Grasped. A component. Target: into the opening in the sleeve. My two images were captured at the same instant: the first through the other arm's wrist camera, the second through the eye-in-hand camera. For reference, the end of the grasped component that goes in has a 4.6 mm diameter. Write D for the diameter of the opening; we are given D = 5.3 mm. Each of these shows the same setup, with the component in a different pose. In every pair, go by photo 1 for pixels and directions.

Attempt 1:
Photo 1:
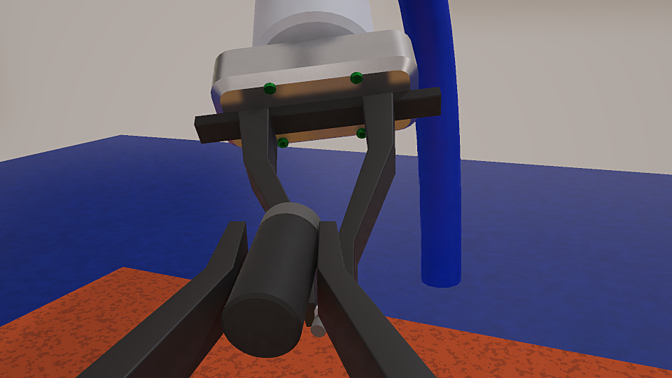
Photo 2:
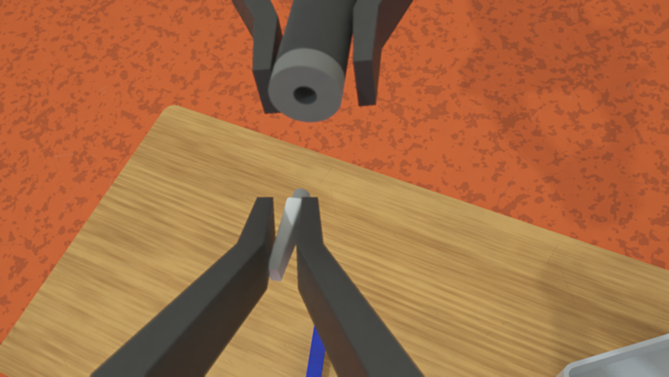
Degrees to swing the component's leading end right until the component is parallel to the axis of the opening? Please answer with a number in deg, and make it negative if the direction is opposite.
+6
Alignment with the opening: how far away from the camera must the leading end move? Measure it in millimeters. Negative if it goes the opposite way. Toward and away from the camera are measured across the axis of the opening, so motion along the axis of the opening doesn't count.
-31.6
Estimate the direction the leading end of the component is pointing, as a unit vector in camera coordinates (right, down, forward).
[-0.21, 0.44, -0.87]
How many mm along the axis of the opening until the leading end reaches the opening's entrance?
1.0 mm

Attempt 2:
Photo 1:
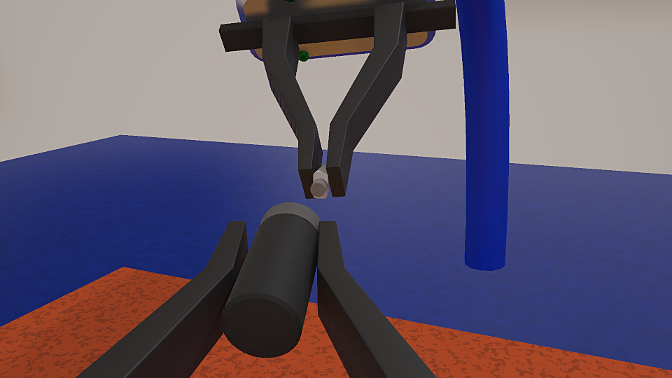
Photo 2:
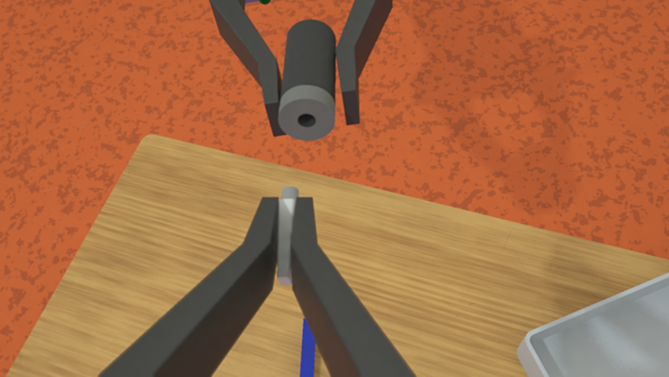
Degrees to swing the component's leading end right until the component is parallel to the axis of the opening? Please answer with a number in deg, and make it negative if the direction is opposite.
+5
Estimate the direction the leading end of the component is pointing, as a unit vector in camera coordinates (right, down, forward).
[-0.13, 0.27, -0.95]
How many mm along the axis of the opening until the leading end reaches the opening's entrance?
26.1 mm

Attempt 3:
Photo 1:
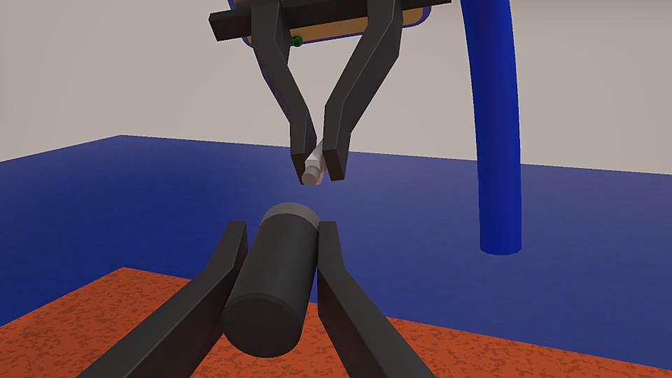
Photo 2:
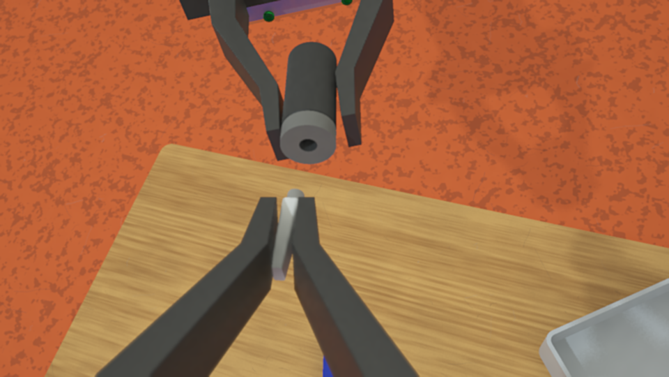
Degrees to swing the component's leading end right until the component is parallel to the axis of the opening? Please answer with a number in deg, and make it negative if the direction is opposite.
+5
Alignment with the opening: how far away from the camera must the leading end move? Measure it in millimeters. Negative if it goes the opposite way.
+4.6
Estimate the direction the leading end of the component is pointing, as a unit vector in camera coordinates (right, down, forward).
[-0.21, 0.48, -0.85]
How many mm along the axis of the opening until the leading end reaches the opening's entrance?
22.2 mm

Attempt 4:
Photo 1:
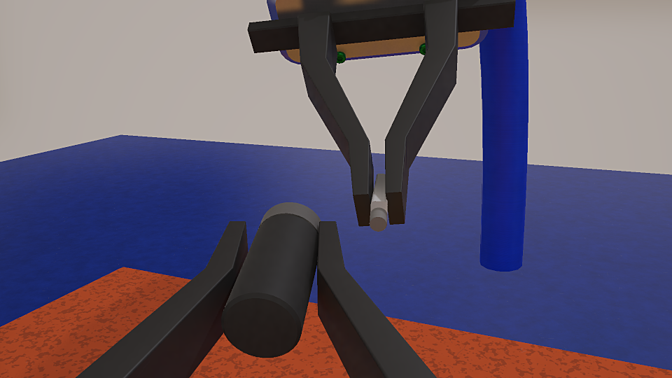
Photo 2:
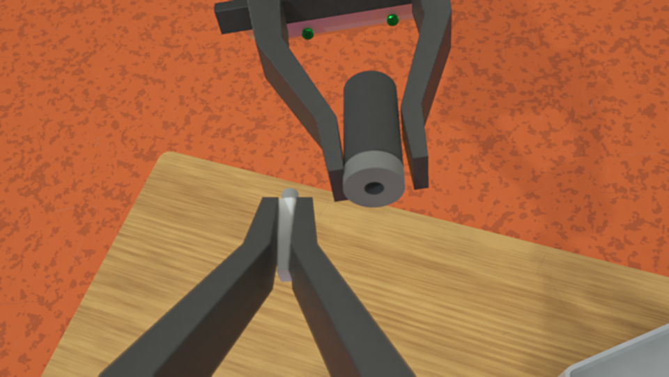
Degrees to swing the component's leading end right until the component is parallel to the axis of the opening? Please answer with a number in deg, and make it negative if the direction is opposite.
0
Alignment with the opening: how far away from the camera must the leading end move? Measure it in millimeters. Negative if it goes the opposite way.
+6.1
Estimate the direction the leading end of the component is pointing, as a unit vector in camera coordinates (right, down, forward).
[-0.10, 0.44, -0.89]
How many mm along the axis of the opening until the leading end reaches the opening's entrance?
1.4 mm

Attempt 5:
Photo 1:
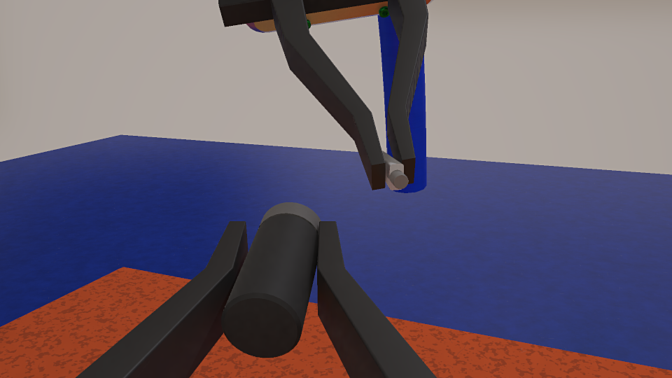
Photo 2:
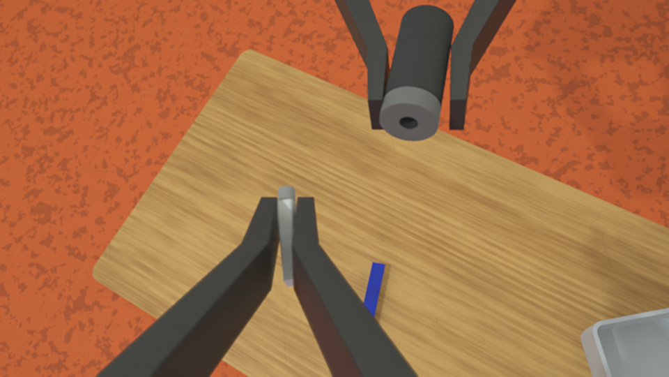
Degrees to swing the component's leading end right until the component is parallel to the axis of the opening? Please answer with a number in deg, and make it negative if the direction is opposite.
-15
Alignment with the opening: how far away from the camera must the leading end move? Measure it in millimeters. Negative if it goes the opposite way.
+6.2
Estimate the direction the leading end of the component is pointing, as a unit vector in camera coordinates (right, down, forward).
[0.18, 0.32, -0.93]
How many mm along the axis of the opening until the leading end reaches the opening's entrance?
27.6 mm
